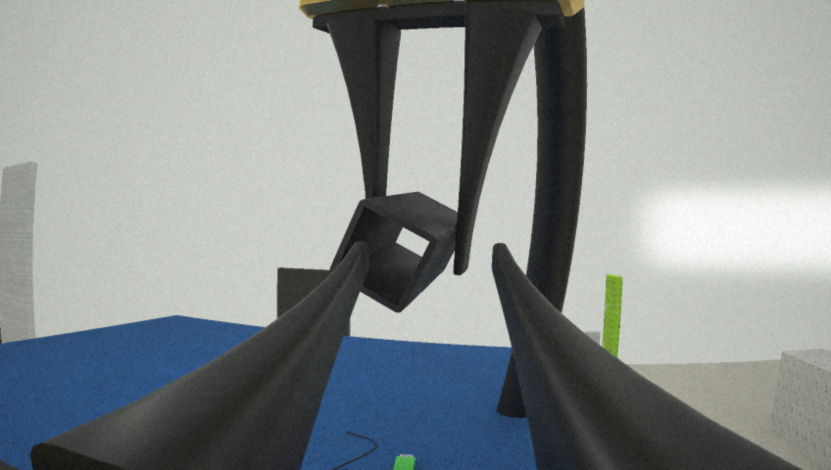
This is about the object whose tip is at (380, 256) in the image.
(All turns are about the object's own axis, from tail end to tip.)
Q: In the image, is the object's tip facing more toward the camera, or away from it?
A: Toward
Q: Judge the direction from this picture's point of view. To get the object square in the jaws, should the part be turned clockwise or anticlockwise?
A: Anticlockwise
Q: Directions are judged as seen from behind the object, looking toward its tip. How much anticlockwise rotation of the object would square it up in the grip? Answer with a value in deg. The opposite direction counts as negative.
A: -22
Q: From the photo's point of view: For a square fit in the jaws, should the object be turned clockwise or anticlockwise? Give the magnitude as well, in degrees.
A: Anticlockwise, 22°
